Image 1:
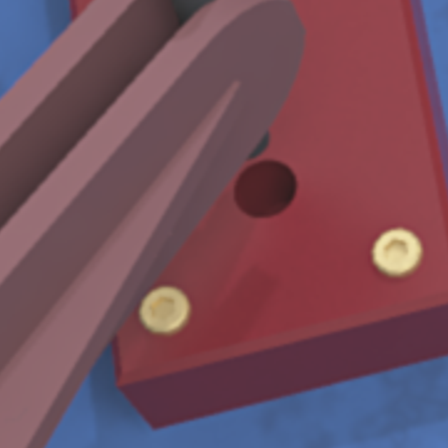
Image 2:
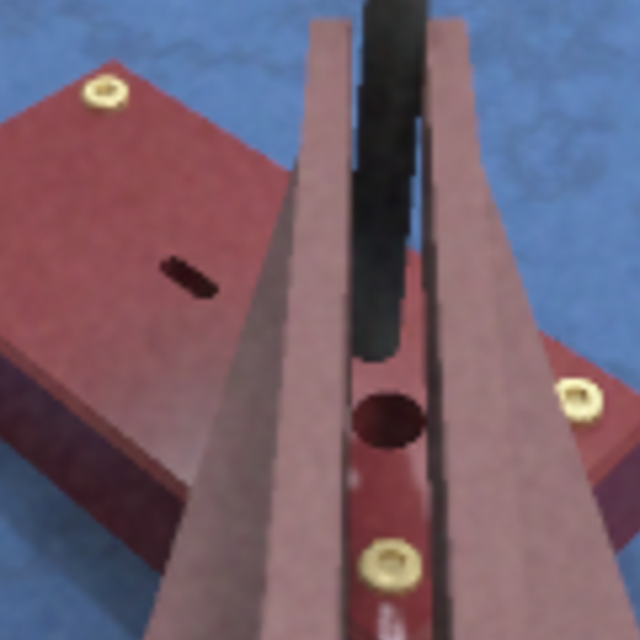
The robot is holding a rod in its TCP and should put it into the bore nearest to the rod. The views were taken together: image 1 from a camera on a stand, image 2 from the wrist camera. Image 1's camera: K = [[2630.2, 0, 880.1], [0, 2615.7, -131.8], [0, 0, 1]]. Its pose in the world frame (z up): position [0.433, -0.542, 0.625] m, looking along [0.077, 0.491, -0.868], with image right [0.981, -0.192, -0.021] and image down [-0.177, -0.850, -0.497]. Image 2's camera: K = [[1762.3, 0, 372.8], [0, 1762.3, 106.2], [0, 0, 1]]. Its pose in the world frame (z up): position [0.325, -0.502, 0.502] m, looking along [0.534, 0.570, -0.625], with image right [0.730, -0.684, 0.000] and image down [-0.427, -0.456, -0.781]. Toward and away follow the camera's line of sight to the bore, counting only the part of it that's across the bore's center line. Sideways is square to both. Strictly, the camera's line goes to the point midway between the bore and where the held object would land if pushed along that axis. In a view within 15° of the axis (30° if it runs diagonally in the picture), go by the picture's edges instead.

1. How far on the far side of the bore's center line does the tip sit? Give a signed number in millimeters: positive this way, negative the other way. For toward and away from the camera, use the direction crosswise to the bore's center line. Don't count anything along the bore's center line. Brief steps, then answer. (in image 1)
Image 1: tip at (245, 138), bore at (265, 188)
Image 2: tip at (371, 343), bore at (388, 420)
Let g be the gap along the axis, d the offset away from image 1's camera, and s the offset to the right in image 1
s ≈ 0.7 mm
In image 1 it looks 4.9 mm out along the axis: 0.45 g + 0.89 d = 4.9
In image 2 it looks 5.9 mm out along the axis: 0.66 g + 0.31 d + 0.68 s = 5.9
Solving: g = 7.4 mm, d = 1.8 mm
Answer: 1.8
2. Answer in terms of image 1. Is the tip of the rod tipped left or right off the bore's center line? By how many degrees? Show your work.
Tip at (245, 138)
20 mm back along its center line: (212, 38)
If it were straight, that would be at (192, 44)
The difference has a component of 21.0 px right
At about 12.01 px/mm, that's 21.0 / 12.01 = 1.7 mm
Its tail end leans asin(1.7 / 20) = 5° that way, so its tip points left
Answer: left, 5°
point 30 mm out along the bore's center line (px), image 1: (185, 51)
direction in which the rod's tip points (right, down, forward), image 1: [-0.06, 0.52, 0.85]
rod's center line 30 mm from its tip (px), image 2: (396, 11)
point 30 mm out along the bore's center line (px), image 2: (390, 126)
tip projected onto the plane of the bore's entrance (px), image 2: (371, 406)
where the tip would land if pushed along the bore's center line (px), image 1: (263, 169)
